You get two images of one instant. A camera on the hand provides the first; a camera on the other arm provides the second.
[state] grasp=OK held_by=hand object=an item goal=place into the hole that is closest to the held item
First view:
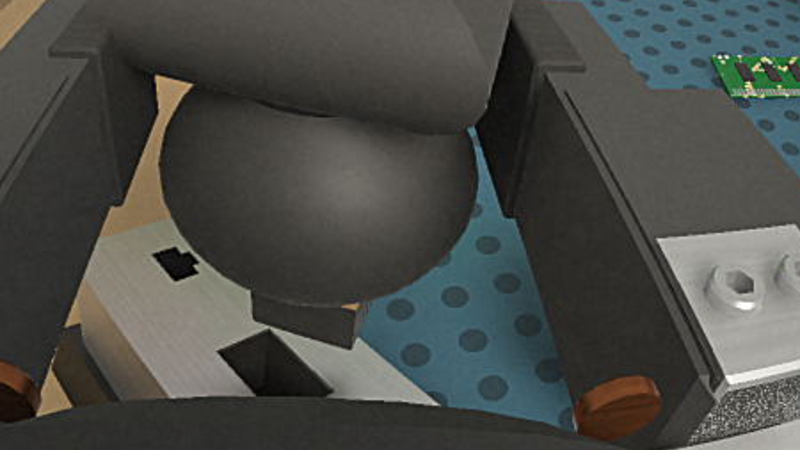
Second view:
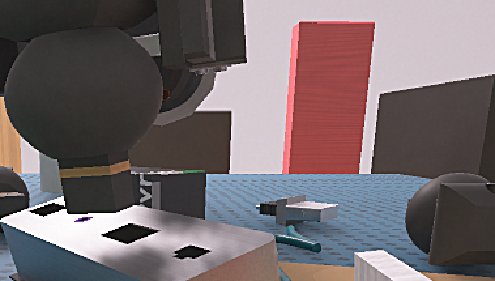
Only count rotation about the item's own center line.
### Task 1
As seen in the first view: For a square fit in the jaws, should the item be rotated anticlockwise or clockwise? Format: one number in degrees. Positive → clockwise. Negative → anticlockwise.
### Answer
-20

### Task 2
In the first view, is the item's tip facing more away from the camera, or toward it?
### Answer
away
